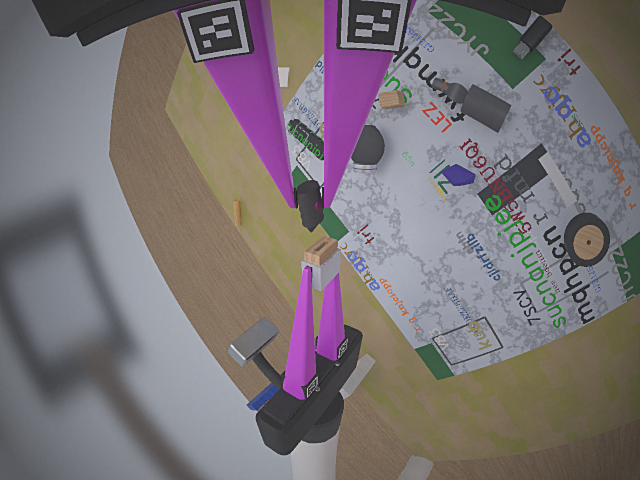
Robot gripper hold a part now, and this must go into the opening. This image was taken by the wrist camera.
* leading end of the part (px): [314, 227]
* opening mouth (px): [321, 245]
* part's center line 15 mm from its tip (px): [310, 206]
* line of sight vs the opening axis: 58°
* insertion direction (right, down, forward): [0.01, 0.86, 0.52]
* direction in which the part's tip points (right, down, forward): [0.12, 0.75, 0.65]
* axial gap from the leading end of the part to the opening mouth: 13 mm
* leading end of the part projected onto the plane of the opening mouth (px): [315, 246]

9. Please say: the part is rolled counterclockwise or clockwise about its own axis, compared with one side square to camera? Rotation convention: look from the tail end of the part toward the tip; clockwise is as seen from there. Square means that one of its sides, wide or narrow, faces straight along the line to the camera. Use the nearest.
clockwise

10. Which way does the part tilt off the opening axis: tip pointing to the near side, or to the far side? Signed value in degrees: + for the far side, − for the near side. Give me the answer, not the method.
10

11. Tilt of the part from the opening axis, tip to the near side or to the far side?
far side

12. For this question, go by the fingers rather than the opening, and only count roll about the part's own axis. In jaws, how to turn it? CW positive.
-28°

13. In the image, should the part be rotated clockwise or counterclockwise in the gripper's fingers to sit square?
counterclockwise

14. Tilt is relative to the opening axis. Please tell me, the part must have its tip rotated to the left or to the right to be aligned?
To the left.

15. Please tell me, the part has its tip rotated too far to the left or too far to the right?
Too far to the right.
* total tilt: 12°
